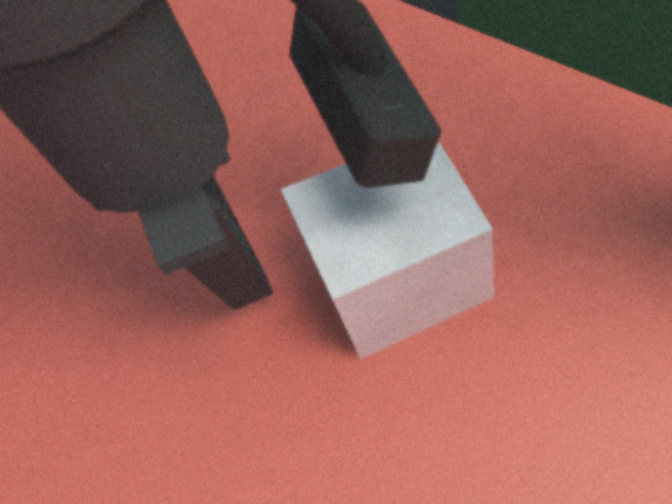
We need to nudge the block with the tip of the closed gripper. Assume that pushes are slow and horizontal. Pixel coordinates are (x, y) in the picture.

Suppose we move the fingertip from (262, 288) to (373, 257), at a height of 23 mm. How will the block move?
It slides along with almost no turn.
